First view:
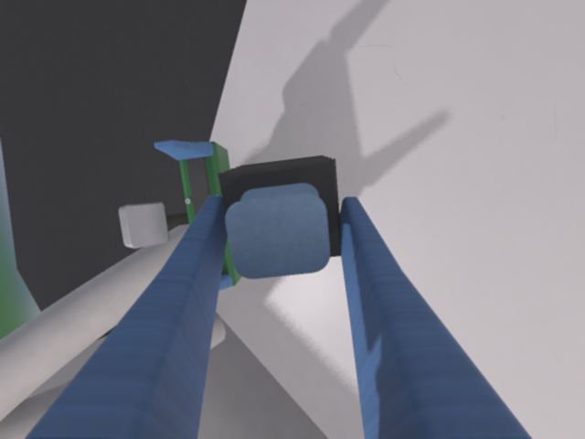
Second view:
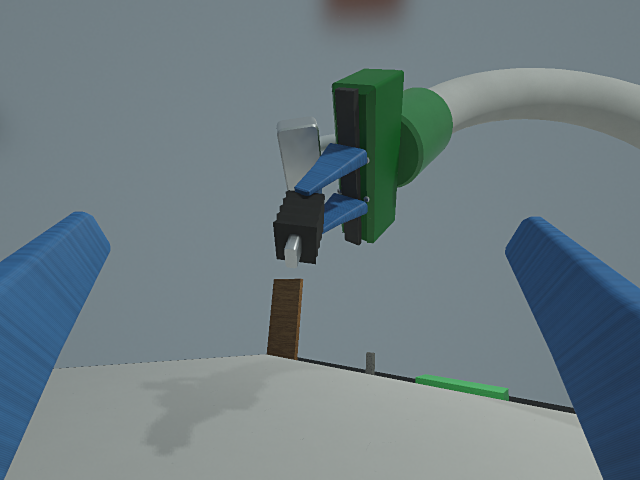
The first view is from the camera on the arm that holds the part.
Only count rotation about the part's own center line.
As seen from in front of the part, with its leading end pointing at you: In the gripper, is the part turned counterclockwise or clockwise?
clockwise

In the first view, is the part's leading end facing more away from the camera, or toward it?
away

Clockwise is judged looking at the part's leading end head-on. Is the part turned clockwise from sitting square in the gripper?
yes
